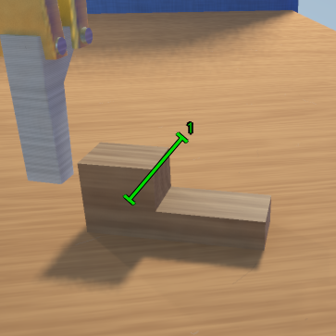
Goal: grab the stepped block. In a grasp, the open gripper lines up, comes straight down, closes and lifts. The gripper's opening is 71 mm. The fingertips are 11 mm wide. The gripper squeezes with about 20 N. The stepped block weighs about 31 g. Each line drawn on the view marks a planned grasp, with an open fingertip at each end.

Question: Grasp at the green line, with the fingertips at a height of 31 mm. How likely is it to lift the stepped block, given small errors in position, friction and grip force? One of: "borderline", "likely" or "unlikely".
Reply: likely
